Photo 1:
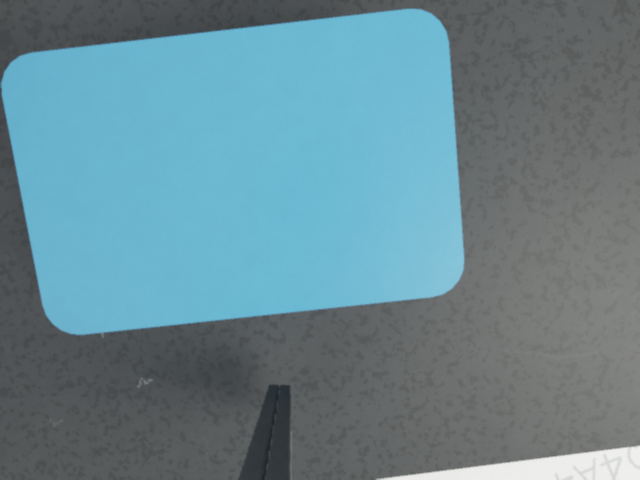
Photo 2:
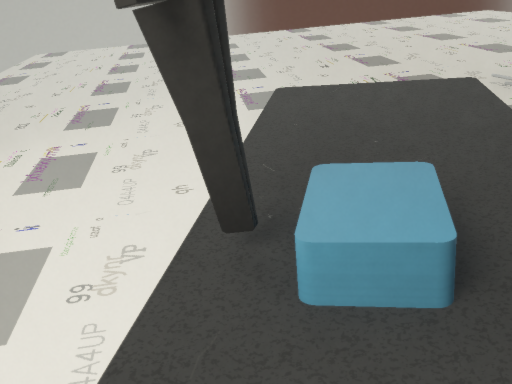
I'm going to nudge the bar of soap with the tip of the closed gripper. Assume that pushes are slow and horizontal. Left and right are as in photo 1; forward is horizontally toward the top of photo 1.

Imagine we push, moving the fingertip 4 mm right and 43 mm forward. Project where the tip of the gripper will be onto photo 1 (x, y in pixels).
(293, 248)

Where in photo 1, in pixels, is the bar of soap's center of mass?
(249, 181)

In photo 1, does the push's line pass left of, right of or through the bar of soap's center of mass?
Right of it

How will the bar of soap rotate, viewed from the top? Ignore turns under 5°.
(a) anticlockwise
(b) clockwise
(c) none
a
